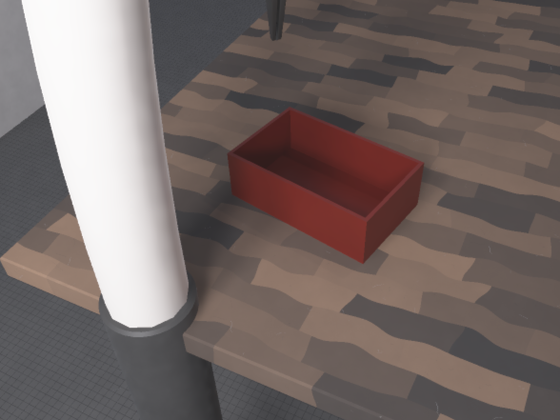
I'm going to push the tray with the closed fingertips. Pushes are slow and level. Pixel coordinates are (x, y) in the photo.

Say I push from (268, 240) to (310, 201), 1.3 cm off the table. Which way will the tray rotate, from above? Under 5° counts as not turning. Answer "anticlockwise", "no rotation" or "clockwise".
no rotation
